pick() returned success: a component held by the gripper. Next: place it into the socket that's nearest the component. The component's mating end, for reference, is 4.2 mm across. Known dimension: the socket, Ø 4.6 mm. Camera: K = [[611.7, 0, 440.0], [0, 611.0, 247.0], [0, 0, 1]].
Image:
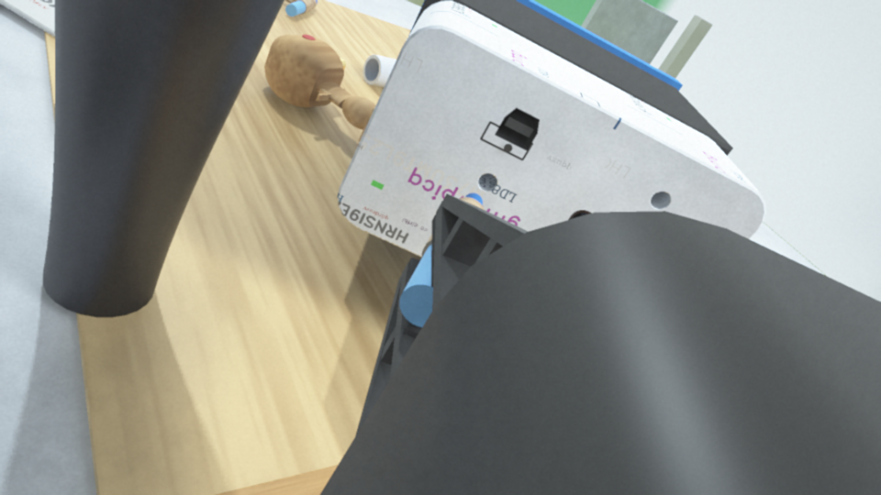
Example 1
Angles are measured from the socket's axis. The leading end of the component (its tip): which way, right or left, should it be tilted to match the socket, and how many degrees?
Left, 8°
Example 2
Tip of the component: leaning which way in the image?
Right
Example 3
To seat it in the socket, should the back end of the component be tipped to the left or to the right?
right
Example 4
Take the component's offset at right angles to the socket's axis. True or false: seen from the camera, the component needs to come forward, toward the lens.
False
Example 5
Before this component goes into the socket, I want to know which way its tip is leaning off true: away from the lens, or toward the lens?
Away from the lens
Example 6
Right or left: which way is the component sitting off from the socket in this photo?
left
